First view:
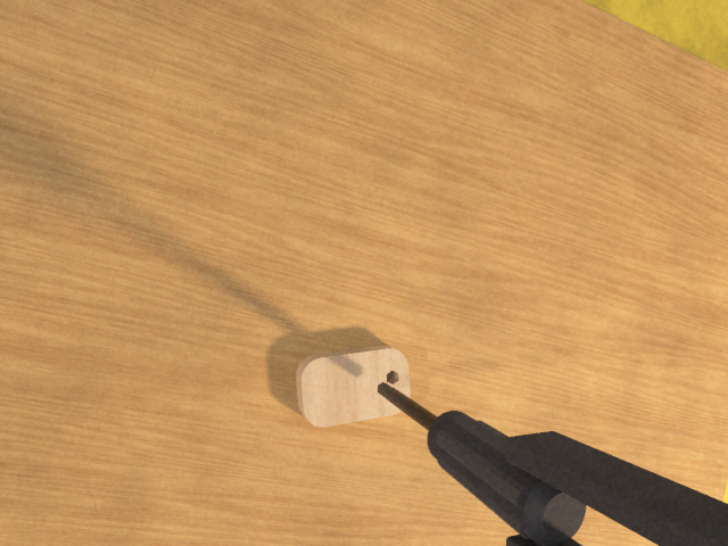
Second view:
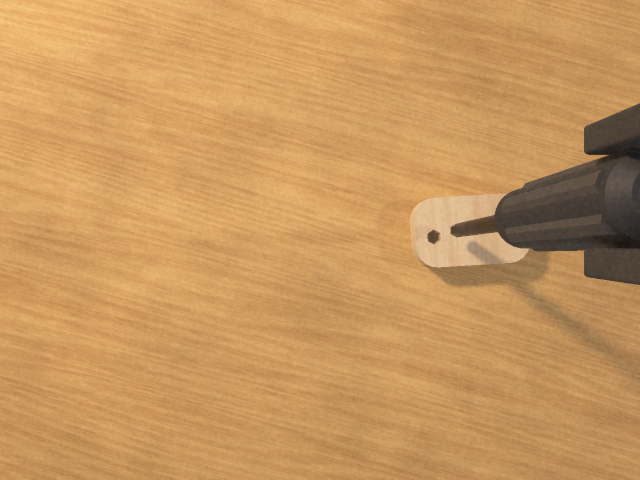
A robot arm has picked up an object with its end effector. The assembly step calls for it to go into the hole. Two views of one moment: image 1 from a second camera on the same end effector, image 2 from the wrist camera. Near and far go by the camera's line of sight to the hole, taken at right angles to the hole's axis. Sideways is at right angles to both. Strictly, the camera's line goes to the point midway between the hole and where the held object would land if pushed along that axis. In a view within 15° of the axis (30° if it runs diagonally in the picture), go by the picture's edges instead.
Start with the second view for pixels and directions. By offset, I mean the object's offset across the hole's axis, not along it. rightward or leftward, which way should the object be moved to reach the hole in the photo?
leftward

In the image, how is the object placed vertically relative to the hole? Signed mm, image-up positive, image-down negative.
+3 mm

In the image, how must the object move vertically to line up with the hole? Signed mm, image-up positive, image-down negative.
-3 mm

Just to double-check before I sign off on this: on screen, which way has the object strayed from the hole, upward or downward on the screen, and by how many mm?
Upward, 3 mm

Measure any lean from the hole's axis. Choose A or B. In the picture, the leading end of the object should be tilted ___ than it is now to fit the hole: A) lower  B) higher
B
